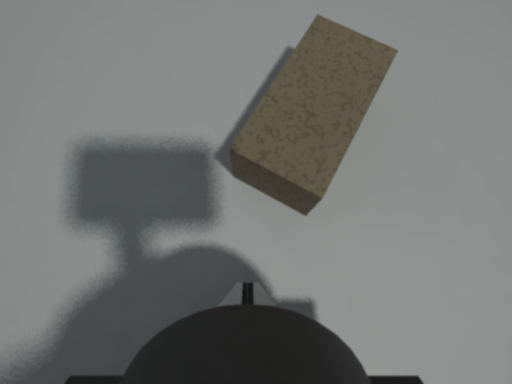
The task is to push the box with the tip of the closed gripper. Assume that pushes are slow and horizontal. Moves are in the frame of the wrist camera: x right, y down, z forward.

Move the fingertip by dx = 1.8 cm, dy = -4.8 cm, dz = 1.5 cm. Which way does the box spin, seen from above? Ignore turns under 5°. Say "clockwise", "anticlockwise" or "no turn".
no turn

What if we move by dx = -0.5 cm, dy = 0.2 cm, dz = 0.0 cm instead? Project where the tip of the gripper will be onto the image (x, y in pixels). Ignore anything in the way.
(236, 303)

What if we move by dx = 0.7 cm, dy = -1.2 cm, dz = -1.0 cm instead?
(264, 276)

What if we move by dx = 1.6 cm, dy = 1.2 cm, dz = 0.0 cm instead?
(286, 328)

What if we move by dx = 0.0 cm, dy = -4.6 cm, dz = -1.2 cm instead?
(246, 186)

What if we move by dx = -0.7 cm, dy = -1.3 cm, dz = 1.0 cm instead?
(232, 262)
